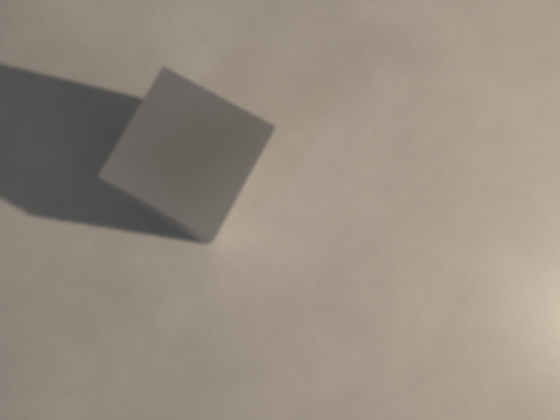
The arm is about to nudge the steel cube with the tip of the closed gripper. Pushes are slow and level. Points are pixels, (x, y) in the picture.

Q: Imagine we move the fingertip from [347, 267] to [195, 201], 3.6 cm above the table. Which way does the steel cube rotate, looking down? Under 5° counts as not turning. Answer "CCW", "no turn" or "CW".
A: CW
